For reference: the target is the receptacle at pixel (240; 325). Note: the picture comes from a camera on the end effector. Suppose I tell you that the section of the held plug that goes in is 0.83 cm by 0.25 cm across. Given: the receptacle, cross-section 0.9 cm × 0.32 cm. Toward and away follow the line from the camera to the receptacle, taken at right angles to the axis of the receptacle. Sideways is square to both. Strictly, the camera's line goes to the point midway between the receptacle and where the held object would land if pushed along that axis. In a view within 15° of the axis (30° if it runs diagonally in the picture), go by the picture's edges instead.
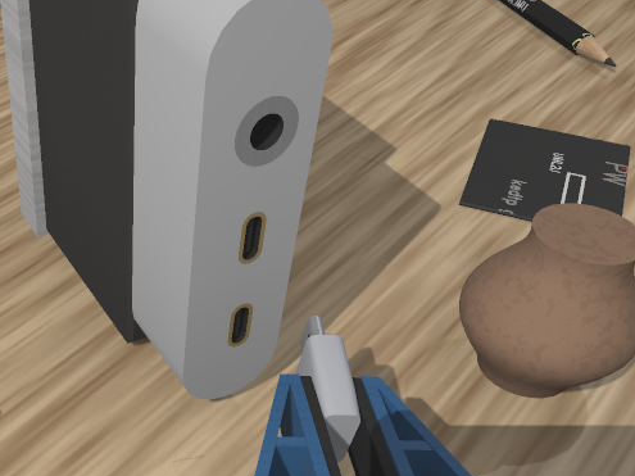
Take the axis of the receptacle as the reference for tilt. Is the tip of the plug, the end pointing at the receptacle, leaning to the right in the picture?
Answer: Yes
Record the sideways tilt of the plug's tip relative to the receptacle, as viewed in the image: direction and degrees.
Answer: Right, 23°
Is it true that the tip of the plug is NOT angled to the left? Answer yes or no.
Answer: yes
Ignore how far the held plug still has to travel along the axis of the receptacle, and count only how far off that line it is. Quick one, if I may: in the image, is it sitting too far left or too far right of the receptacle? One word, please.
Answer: right
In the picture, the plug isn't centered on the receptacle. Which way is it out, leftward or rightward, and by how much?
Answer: Rightward, 8.8 mm
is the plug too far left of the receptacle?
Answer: no
